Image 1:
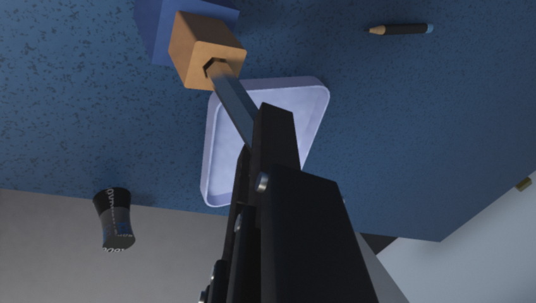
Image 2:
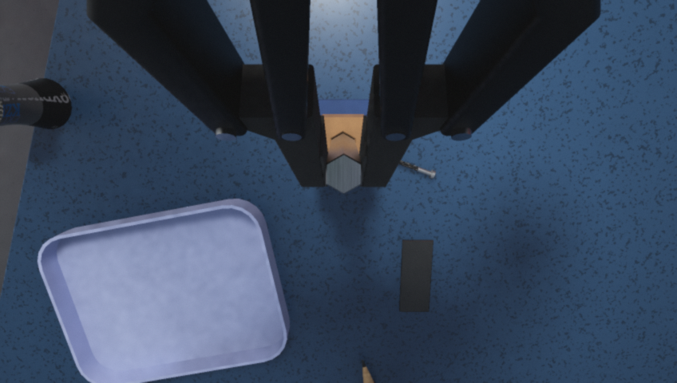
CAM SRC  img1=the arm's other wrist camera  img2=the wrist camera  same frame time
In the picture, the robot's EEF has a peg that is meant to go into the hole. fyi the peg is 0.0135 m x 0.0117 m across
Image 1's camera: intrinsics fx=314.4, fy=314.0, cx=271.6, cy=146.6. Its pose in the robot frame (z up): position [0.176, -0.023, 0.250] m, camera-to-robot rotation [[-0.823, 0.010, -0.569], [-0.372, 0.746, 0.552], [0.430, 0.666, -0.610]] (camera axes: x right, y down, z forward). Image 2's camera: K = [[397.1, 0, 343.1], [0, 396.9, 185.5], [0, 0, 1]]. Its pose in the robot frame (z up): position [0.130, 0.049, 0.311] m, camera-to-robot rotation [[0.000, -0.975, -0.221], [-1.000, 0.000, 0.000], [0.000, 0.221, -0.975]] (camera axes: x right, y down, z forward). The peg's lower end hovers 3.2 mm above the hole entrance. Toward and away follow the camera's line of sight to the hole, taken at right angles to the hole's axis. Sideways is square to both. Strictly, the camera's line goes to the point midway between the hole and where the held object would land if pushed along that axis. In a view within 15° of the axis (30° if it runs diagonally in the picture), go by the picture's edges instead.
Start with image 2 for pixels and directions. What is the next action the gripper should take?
It's lined up and straight, so slide it straight in.
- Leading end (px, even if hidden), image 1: (217, 71)
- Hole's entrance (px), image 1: (215, 68)
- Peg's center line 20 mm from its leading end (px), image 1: (230, 92)
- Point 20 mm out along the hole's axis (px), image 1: (228, 89)
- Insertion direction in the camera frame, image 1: [-0.43, -0.67, 0.61]
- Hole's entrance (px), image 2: (342, 145)
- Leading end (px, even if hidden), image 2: (343, 146)
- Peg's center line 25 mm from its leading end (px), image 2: (343, 153)
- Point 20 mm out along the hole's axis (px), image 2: (342, 151)
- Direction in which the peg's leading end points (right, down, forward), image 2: [-0.01, -0.22, 0.98]
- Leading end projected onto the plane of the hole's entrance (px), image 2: (343, 145)
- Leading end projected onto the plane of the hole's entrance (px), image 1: (215, 68)
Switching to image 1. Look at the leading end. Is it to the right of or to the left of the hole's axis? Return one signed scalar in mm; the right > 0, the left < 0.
0.0
